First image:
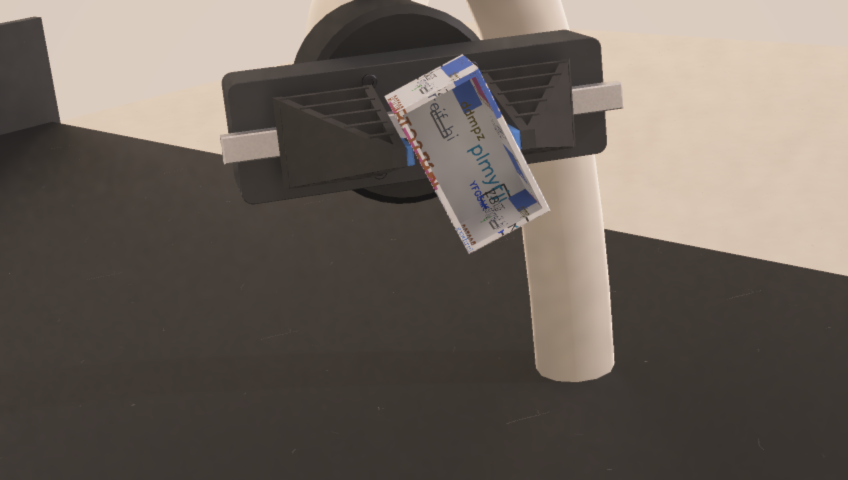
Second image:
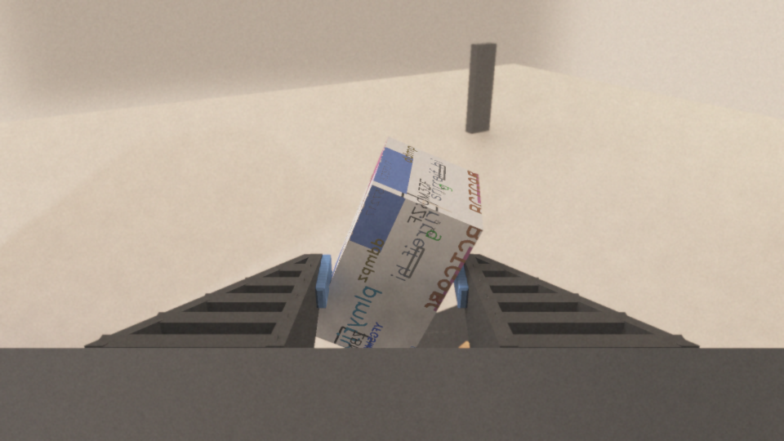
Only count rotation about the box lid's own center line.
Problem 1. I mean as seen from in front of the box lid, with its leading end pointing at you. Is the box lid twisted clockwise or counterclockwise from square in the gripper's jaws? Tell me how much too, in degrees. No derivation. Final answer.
Counterclockwise, 21.8 degrees

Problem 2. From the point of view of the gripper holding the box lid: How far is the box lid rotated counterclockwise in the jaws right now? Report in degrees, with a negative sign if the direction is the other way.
-21.8
